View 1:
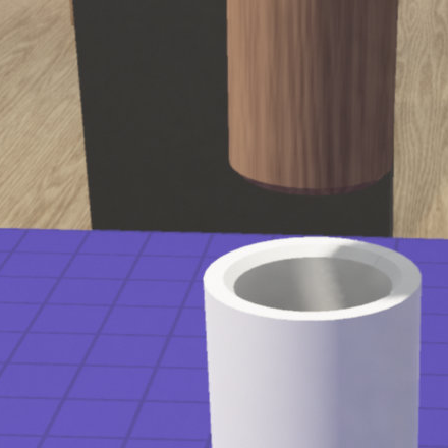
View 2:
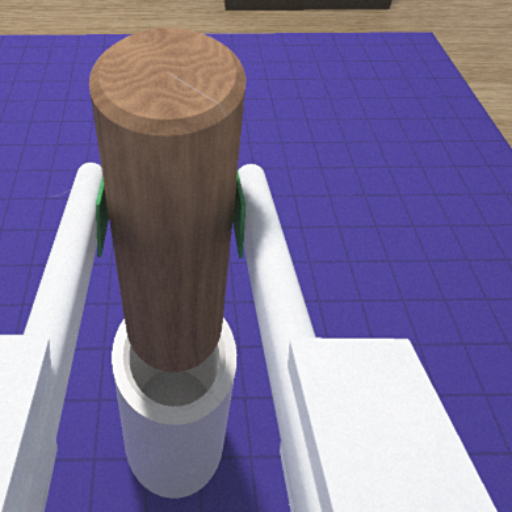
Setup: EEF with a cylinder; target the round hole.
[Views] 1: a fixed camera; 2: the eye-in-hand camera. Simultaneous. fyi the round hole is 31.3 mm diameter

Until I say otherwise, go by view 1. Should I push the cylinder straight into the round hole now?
Yes. It's lined up and straight, so guide it straight in.
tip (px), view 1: [311, 170]
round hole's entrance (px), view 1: [313, 276]
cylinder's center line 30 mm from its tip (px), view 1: [313, 12]
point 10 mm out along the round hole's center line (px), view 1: [312, 228]
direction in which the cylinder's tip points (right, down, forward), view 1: [-0.04, 0.89, 0.46]
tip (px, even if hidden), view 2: [174, 321]
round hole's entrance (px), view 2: [174, 352]
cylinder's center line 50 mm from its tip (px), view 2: [171, 233]
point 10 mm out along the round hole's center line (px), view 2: [174, 338]
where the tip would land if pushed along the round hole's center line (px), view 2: [173, 352]
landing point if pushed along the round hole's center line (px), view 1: [312, 276]
